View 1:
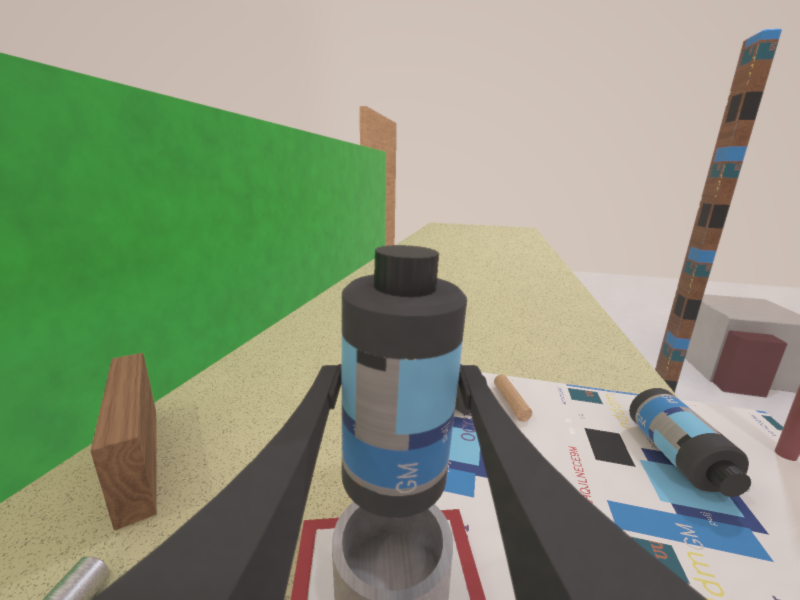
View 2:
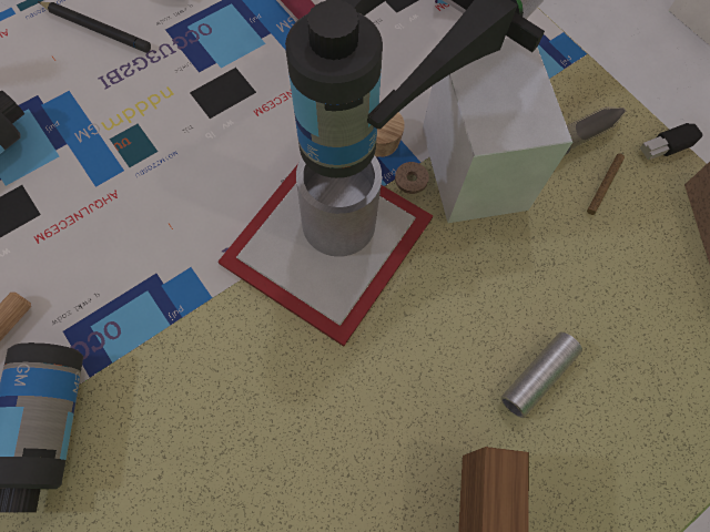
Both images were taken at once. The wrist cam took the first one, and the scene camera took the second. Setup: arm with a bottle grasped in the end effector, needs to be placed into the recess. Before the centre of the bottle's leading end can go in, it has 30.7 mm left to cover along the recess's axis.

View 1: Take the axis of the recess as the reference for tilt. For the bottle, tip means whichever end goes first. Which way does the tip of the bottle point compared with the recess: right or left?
Left
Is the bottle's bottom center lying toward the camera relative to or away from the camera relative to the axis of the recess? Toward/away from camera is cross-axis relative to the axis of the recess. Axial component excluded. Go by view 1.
Away
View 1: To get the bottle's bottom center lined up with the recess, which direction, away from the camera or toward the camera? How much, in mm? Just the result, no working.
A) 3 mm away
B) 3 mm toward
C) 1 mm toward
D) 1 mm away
C
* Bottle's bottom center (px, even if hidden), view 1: [393, 475]
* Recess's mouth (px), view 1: [392, 536]
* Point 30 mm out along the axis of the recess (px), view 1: [393, 479]
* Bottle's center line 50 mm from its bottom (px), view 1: [400, 361]
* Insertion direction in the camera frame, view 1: [-0.02, 0.95, 0.31]
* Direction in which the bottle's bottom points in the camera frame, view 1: [-0.05, 0.95, 0.31]
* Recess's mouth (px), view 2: [339, 175]
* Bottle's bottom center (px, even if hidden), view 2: [337, 147]
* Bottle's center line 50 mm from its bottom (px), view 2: [335, 84]
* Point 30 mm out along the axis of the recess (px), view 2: [339, 146]
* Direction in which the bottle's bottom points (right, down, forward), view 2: [-0.01, 0.39, 0.92]
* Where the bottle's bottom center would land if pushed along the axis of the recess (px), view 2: [337, 176]
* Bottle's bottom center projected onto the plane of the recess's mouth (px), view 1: [392, 534]
